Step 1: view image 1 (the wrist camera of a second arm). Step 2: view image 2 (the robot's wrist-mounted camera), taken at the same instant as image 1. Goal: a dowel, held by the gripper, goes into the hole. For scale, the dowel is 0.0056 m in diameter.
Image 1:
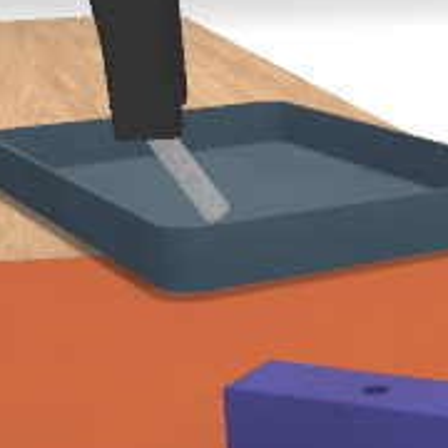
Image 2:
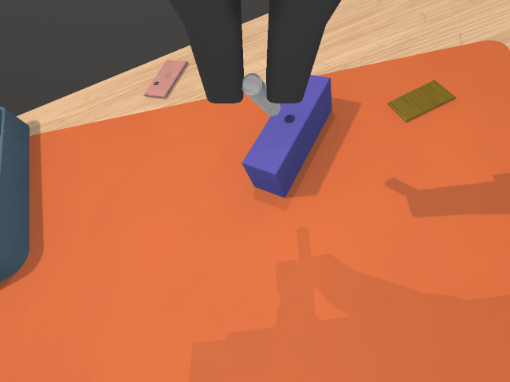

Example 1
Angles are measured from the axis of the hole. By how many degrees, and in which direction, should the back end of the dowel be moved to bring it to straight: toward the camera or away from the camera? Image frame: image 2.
32°, away from the camera
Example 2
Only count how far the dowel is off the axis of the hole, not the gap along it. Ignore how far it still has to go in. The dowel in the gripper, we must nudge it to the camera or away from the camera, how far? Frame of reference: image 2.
Away from the camera, 31 mm.
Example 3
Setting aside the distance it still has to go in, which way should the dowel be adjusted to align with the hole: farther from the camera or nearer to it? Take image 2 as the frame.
Farther
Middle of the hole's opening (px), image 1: [375, 390]
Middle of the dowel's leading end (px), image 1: [220, 216]
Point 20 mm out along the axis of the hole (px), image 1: [371, 303]
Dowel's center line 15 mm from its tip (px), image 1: [177, 159]
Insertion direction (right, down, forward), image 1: [0.02, 0.96, 0.26]
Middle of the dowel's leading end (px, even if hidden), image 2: [273, 108]
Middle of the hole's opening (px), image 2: [289, 118]
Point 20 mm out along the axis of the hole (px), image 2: [283, 90]
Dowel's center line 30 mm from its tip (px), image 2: [253, 86]
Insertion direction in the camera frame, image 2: [0.26, 0.47, 0.85]
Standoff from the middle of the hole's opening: 41 mm
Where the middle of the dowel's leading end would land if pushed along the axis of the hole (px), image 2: [290, 167]
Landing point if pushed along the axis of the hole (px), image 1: [233, 396]
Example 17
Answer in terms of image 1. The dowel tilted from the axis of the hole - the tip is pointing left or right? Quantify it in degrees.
Right, 33 degrees
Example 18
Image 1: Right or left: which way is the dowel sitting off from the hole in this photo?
left
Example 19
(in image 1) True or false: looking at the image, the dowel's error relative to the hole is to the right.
False
